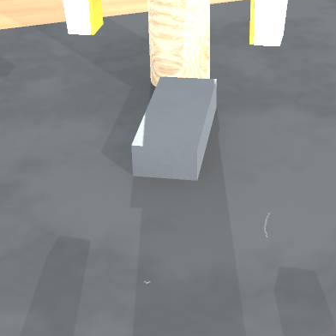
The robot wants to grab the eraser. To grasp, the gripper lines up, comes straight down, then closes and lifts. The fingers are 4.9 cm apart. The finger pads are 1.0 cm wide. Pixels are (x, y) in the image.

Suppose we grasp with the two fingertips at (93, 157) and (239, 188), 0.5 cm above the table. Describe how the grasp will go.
A finger catches its edge, and pushes it aside.
